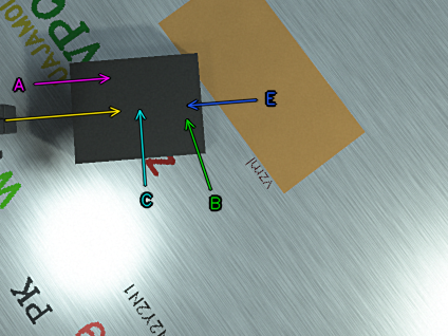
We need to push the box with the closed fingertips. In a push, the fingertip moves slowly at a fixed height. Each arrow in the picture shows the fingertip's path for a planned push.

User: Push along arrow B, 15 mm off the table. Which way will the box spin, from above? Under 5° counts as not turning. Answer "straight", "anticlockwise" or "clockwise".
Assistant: anticlockwise
